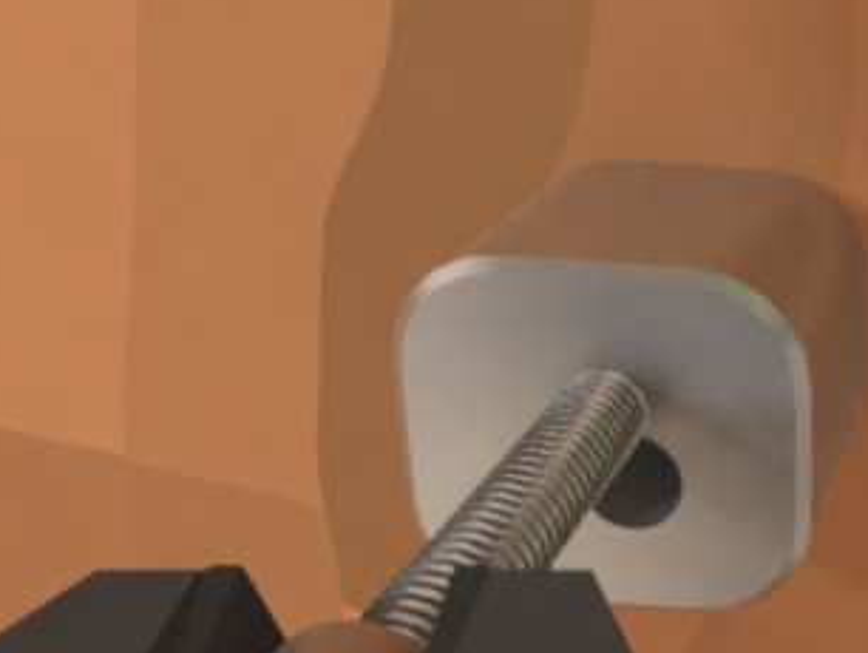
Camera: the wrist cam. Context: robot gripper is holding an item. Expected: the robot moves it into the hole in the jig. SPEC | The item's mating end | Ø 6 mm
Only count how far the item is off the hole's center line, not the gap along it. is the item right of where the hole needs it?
no

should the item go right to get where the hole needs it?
yes

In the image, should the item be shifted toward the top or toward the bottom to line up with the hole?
Toward the bottom

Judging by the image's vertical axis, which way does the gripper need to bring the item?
Down

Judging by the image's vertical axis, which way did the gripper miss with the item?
Up
